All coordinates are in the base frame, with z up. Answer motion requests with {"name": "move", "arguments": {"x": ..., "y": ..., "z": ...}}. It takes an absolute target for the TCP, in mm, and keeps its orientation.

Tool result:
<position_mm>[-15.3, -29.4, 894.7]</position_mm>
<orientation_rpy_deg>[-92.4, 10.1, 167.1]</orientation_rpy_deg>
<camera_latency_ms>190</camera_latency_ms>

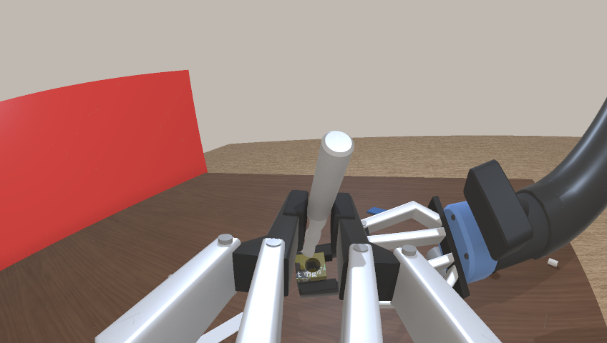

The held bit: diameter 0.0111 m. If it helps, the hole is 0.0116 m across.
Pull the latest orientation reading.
[-92.4, 10.1, 167.1]

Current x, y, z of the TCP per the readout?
[-15.3, -29.4, 894.7]
